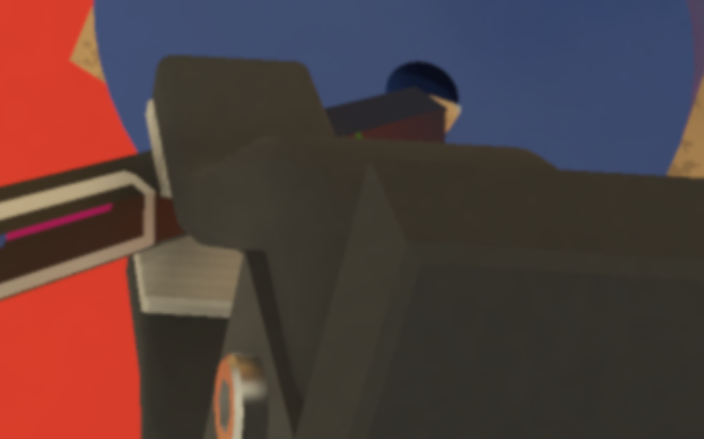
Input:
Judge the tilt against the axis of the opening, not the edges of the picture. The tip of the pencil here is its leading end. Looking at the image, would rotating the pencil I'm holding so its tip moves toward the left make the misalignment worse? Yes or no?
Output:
No

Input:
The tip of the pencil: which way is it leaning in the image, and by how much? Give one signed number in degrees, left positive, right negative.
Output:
-8°

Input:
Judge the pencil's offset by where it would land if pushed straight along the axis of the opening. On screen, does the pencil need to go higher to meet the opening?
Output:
No

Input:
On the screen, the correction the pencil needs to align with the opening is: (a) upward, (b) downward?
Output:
(b) downward

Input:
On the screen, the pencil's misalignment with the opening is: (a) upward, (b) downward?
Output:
(a) upward

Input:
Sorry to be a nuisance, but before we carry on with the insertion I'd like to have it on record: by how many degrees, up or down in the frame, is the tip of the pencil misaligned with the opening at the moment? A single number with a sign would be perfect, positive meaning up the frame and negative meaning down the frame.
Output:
-13°

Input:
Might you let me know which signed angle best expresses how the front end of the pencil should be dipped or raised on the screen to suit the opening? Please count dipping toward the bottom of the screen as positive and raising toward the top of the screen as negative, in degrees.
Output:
-13°

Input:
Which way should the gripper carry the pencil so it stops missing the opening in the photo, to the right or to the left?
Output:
It should carry it to the left.

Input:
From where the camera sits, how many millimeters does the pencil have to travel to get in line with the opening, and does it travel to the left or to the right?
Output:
8 mm, to the left
